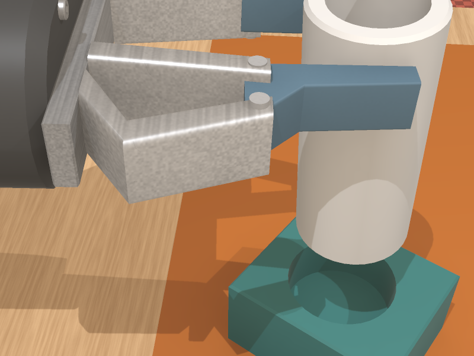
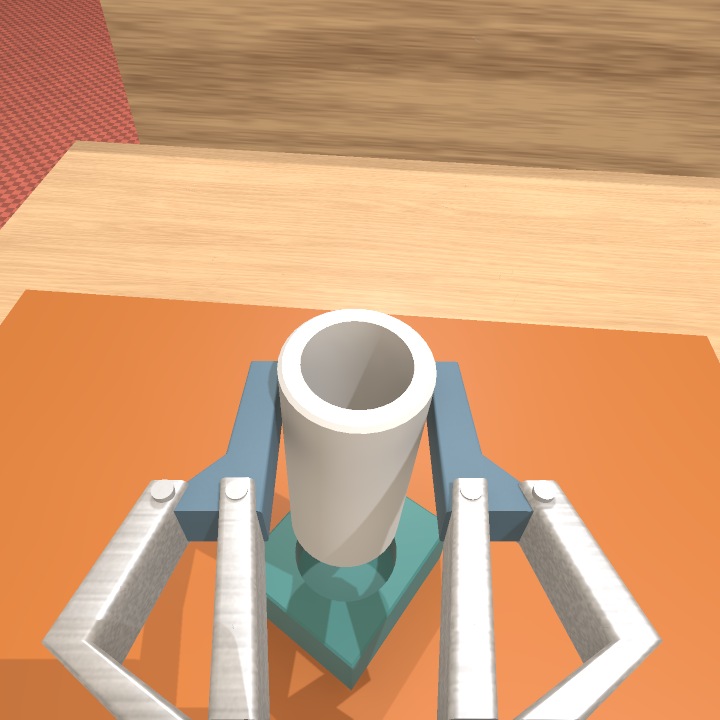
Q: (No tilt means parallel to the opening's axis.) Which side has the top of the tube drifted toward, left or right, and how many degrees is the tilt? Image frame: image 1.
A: Left, 2°

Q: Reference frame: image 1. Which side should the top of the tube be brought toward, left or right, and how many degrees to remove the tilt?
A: Right, 2°

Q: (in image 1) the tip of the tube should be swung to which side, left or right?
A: left

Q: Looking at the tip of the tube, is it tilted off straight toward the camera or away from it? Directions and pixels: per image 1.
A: Away

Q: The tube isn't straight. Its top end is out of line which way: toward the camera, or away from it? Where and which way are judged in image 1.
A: toward
